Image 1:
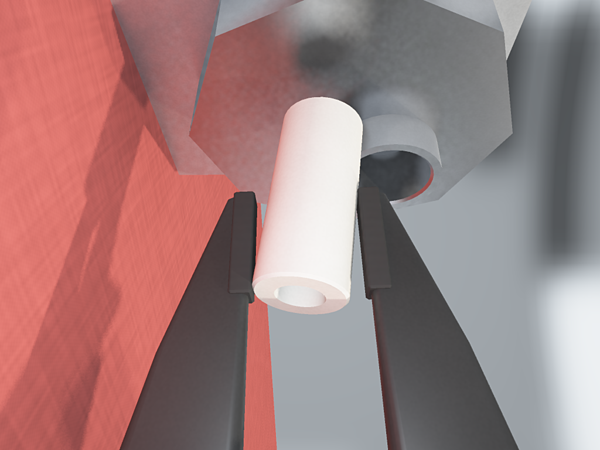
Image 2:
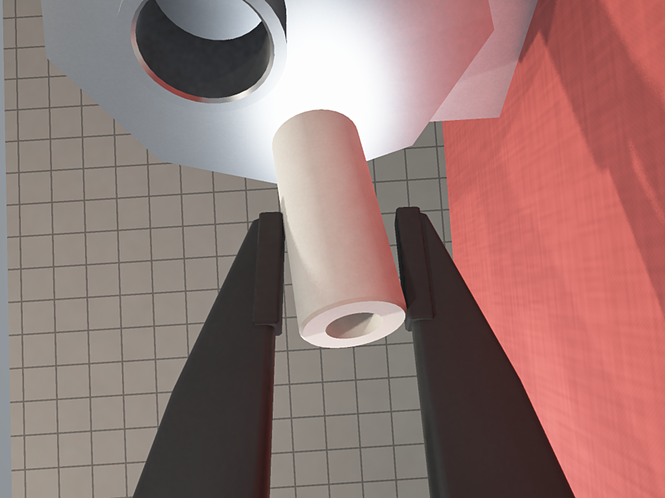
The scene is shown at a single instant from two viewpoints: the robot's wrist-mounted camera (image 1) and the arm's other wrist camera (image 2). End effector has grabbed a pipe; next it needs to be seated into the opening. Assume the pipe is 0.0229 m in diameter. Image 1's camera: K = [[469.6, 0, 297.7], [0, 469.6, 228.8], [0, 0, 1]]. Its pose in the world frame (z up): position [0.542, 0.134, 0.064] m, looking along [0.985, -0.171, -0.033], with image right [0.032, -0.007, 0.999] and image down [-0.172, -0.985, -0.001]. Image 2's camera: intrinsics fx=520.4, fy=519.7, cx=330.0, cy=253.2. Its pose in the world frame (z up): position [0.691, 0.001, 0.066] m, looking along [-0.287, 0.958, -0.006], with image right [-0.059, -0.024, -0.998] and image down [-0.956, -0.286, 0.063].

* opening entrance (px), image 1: [387, 179]
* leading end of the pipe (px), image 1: [322, 127]
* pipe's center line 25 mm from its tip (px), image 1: [313, 198]
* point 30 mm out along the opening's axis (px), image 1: [396, 257]
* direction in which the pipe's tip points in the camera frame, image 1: [0.13, -0.85, 0.51]
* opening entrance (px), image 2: [204, 49]
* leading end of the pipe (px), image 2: [315, 143]
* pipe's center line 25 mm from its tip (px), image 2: [331, 219]
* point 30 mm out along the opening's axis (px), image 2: [193, 151]
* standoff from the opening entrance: 2 mm
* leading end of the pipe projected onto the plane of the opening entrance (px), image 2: [315, 136]
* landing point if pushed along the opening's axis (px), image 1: [322, 120]
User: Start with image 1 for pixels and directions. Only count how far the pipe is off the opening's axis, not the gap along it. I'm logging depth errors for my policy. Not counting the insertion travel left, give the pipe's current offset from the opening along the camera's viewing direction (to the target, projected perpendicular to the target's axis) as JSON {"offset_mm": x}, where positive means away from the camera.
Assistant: {"offset_mm": -31}
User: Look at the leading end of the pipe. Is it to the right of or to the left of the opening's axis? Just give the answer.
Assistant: left
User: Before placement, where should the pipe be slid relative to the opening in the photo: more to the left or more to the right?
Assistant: It should be slid more to the right.
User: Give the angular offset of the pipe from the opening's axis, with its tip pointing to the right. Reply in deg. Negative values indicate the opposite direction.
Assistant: +6
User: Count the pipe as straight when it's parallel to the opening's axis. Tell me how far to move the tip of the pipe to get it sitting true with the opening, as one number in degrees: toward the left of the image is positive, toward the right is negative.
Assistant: 6°
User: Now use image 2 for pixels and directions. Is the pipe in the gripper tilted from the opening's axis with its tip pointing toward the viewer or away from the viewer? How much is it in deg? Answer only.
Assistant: 1 degree away
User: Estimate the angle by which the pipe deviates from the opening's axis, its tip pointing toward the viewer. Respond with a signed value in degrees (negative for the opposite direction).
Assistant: -1
